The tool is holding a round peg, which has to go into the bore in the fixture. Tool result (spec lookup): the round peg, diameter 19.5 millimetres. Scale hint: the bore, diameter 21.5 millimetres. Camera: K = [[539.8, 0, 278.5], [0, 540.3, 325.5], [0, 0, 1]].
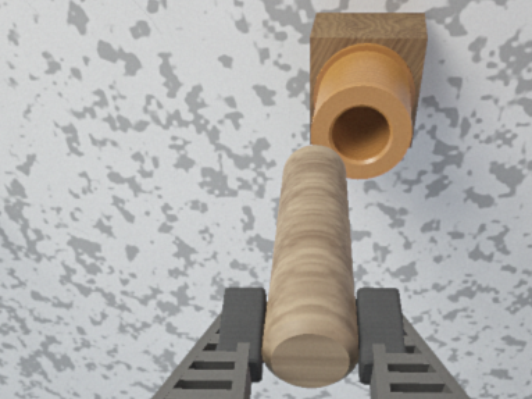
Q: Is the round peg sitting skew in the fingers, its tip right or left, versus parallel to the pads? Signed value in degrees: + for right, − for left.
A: +1

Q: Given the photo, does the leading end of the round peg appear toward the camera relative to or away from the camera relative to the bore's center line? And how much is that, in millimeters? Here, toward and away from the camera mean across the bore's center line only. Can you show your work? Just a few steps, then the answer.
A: Tip at (314, 172), bore at (360, 135)
Gap along the axis ≈ 40.9 mm
Pushed straight in, it lands at (325, 111)
Its miss has a component of 21.3 px toward the camera
Scale that way ≈ 2.63 px/mm
Offset = 21.3 / 2.63 = 8.1 mm
Answer: 8.1 mm toward

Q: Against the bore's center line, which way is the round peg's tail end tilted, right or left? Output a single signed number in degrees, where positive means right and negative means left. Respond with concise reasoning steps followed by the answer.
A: Tip at (314, 172)
50 mm back along its center line: (312, 268)
If it were straight, that would be at (295, 282)
The difference has a component of 15.8 px right
At about 4.1 px/mm, that's 15.8 / 4.1 = 3.9 mm
Its tail end leans asin(3.9 / 50) = 4° that way, so its tip points left
Answer: +4

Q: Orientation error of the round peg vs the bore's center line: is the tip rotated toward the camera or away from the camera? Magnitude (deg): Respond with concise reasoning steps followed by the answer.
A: Tip at (314, 172)
50 mm back along its center line: (312, 268)
If it were straight, that would be at (295, 282)
The difference has a component of 14.8 px toward the camera
At about 3.05 px/mm, that's 14.8 / 3.05 = 4.9 mm
Its tail end leans asin(4.9 / 50) = 6° that way, so its tip points away from the camera
Answer: 6° away

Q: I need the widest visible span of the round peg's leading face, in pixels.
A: 50

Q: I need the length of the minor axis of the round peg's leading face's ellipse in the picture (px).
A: 46

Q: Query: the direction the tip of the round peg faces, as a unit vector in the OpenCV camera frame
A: [0.06, -0.67, 0.74]
